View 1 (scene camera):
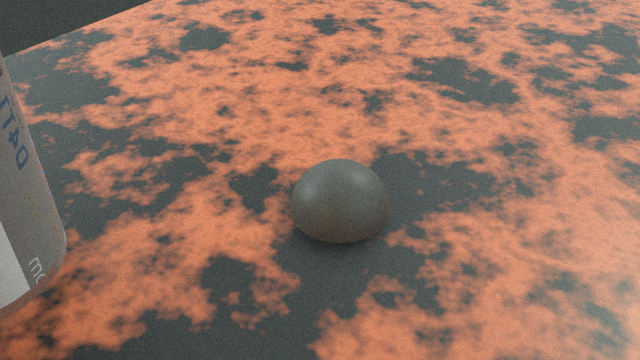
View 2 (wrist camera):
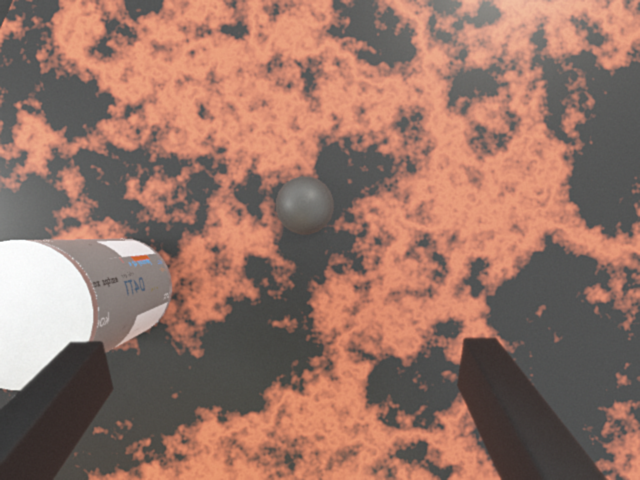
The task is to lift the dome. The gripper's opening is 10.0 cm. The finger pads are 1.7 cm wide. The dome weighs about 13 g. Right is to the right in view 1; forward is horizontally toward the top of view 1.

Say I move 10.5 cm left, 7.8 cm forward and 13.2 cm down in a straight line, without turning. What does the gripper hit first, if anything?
The can
